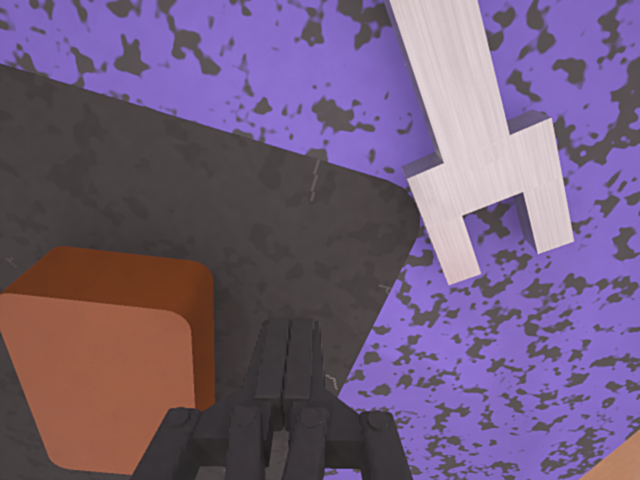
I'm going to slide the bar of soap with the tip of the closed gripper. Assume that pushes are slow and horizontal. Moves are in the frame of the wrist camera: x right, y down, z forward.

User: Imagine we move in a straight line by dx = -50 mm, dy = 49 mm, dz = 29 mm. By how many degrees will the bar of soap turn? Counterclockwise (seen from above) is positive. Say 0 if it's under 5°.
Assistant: -24

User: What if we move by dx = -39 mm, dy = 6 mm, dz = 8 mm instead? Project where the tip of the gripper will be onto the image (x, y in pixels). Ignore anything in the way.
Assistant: (176, 346)
